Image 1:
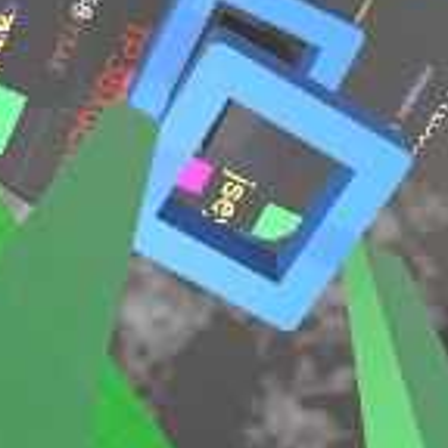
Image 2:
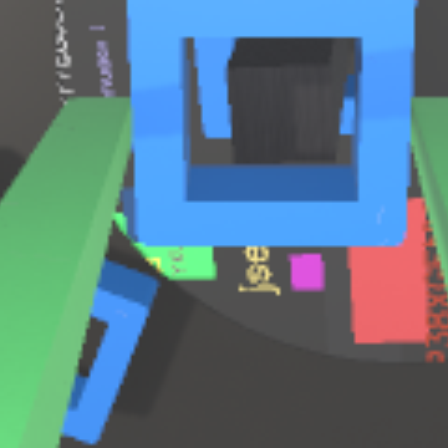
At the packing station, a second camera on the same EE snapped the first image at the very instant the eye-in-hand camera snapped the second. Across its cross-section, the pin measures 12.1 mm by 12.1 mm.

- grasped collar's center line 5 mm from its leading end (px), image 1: (254, 181)
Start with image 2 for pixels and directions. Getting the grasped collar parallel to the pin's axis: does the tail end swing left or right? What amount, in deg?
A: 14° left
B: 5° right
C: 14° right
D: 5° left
D
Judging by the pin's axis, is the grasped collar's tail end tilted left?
no
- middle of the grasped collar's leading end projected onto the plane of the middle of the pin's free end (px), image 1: (253, 164)
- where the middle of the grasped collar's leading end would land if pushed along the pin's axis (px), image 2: (272, 85)
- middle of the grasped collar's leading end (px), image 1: (254, 168)
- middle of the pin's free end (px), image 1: (261, 138)
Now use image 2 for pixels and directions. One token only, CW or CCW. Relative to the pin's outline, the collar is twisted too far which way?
CW
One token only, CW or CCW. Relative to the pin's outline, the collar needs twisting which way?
CCW
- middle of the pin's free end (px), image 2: (281, 115)
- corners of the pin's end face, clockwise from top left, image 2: (225, 68), (329, 64), (335, 161), (234, 164)
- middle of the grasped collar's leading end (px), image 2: (271, 90)
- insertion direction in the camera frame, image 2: [0.10, -0.37, 0.92]
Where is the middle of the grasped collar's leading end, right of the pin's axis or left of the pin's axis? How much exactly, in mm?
left, 1.8 mm
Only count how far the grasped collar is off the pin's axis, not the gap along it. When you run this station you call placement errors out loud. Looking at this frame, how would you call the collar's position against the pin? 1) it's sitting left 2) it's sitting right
1
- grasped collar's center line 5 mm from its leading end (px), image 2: (271, 105)
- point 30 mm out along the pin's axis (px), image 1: (286, 231)
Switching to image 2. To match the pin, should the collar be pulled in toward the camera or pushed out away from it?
Pushed out
